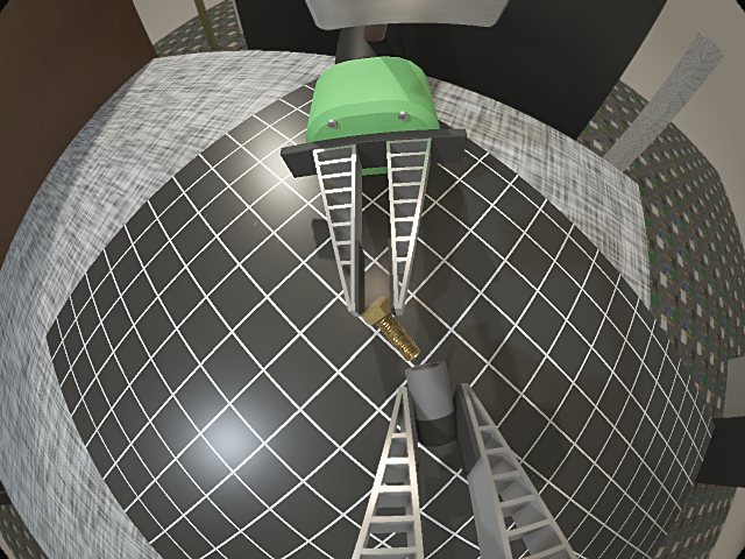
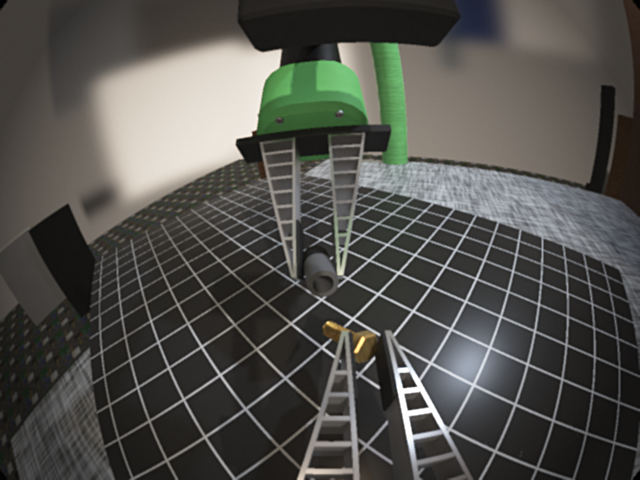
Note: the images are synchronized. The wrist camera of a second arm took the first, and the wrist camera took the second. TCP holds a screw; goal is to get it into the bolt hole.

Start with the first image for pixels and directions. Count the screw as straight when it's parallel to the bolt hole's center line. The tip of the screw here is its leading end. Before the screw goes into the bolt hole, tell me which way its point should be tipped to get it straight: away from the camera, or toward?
Toward
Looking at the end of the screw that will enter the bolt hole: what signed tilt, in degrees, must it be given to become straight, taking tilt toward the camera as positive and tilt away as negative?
20°
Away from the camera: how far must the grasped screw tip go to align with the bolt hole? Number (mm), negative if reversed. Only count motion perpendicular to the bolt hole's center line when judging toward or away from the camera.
-25
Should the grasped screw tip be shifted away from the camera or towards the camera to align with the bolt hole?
Towards
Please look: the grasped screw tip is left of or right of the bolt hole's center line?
Left
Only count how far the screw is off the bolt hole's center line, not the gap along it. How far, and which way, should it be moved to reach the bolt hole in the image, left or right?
4 mm right
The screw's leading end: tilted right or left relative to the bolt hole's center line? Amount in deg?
Right, 25°
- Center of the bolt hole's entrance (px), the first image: [425, 366]
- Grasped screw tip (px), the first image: [413, 355]
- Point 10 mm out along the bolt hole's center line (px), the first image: [419, 338]
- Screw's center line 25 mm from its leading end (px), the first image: [377, 311]
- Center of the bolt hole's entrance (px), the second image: [323, 284]
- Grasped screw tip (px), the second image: [328, 328]
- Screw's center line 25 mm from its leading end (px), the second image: [362, 346]
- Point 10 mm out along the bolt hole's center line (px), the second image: [327, 297]
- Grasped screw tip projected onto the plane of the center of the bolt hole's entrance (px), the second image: [327, 325]
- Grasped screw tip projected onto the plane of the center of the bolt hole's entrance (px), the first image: [413, 360]
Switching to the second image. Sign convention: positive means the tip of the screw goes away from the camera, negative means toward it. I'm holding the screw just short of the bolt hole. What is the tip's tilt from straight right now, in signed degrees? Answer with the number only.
13
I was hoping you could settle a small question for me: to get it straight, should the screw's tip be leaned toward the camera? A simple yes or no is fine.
Yes
